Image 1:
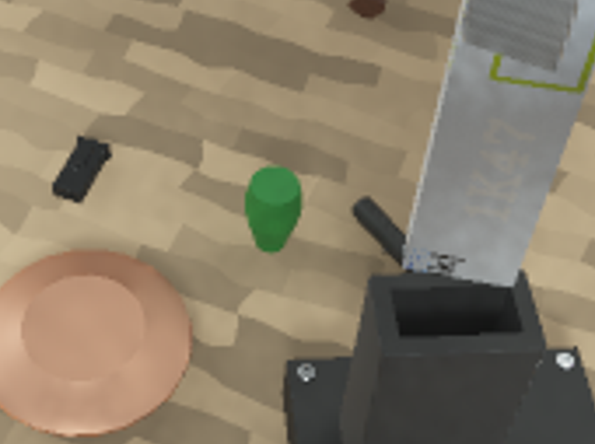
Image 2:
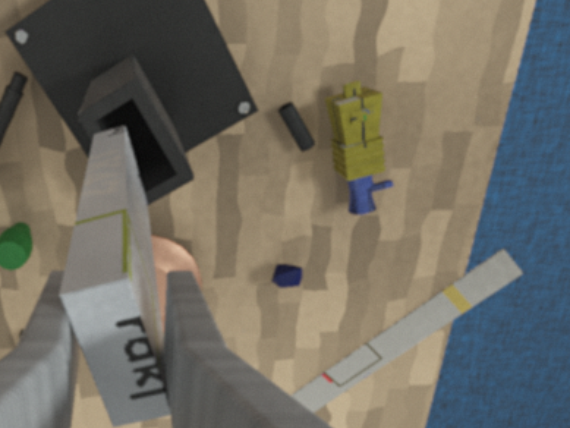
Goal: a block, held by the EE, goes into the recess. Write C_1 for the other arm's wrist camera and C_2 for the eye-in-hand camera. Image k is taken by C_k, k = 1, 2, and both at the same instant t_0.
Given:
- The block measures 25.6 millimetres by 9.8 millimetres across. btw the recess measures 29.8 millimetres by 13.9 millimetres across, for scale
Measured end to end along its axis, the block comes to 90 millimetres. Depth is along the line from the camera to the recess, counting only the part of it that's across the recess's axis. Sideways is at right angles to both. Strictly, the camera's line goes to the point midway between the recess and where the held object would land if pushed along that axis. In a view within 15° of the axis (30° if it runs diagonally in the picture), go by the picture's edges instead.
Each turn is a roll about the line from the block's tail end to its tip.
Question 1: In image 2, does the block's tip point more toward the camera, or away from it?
away
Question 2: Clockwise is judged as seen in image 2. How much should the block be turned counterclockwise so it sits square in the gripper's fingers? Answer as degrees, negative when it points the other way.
-16.2
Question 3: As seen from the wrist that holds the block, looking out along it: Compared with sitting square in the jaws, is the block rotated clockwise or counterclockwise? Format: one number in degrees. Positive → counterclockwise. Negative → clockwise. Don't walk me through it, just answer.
16.2
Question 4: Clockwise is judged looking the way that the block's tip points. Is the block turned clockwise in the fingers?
no
